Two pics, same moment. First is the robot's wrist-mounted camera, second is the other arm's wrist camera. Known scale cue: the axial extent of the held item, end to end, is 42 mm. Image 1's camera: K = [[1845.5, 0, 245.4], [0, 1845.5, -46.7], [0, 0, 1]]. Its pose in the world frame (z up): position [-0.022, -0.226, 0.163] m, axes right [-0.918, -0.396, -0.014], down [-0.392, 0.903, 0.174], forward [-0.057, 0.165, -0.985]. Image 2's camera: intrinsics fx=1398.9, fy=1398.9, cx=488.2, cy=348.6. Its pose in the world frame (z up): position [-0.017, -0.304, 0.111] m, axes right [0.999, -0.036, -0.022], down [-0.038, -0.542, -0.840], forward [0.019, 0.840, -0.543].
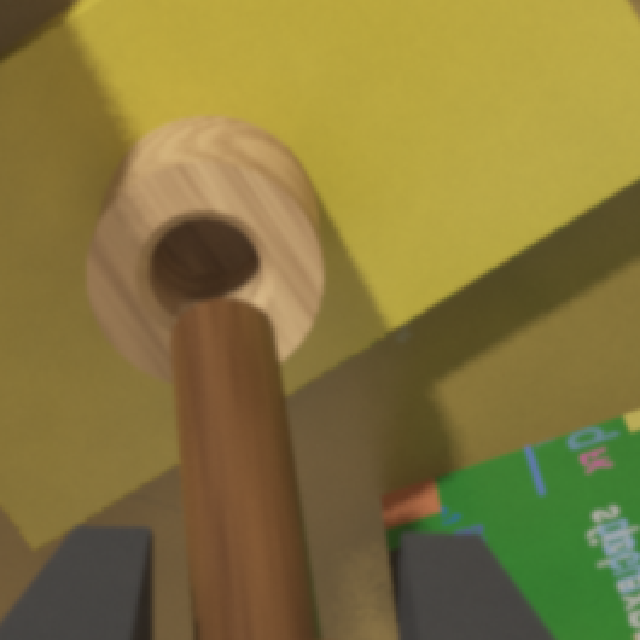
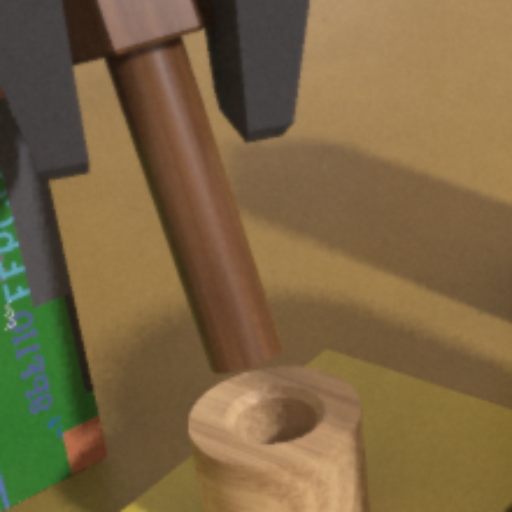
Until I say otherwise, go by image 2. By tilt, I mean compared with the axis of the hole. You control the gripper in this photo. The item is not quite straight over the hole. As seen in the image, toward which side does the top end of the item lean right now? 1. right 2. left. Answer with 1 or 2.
2
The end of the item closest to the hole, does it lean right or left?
It leans right.
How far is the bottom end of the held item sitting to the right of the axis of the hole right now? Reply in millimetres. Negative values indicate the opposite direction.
-2.2
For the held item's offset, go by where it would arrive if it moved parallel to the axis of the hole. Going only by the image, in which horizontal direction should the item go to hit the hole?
Rightward
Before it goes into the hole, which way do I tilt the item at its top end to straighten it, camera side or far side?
Camera side
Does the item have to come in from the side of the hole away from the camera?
Yes
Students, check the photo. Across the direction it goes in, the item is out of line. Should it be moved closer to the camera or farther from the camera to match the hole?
Closer
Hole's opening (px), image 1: [204, 276]
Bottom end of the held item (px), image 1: [222, 339]
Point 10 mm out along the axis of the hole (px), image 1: [200, 322]
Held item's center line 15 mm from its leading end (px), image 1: [239, 483]
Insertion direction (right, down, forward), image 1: [0.01, -0.17, 0.98]
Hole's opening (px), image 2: [275, 414]
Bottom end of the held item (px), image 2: [246, 358]
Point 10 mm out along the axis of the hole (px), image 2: [265, 338]
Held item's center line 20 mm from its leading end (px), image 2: [189, 185]
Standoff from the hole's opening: 6.2 mm
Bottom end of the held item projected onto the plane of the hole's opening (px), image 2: [253, 404]
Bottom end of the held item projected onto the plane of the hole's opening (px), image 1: [224, 310]
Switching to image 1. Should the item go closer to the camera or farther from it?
Closer
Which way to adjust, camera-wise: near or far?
Near.
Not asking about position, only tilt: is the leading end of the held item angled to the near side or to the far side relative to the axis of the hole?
Near side
